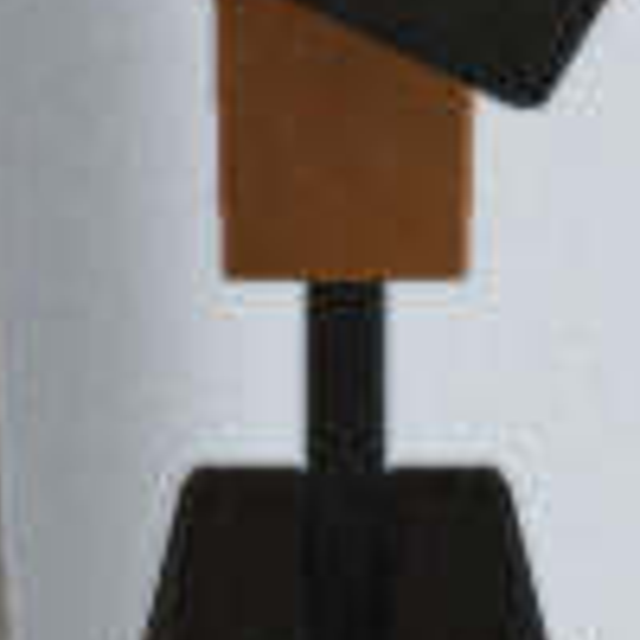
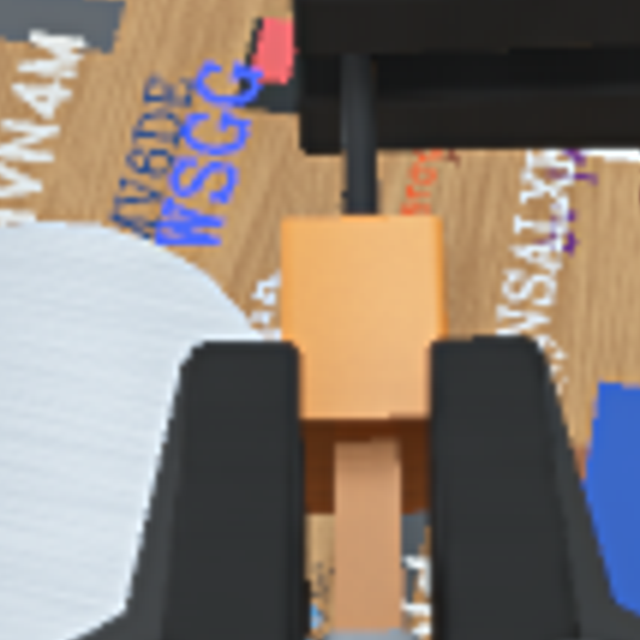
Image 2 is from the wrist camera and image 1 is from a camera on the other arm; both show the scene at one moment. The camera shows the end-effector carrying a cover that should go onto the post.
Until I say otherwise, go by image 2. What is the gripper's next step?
It's lined up and straight, so slide it straight on.
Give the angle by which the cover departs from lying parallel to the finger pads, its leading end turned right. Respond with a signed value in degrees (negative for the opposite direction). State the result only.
0
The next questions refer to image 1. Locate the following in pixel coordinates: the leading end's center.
(345, 240)
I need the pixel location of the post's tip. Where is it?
(345, 277)
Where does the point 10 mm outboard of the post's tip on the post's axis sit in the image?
(345, 121)
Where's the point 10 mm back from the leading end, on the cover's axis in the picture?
(345, 81)
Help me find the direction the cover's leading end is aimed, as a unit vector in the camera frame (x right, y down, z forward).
[0.00, 0.84, 0.54]
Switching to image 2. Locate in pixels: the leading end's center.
(362, 268)
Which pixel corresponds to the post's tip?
(361, 242)
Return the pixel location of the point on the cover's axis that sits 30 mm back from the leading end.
(369, 622)
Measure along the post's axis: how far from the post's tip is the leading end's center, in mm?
2.5 mm
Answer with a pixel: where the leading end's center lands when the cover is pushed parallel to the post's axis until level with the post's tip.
(361, 242)
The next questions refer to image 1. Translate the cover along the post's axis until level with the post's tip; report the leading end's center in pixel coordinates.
(345, 277)
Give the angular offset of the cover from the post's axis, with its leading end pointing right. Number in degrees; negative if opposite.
0
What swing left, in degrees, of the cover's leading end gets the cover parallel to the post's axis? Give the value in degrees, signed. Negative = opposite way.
0
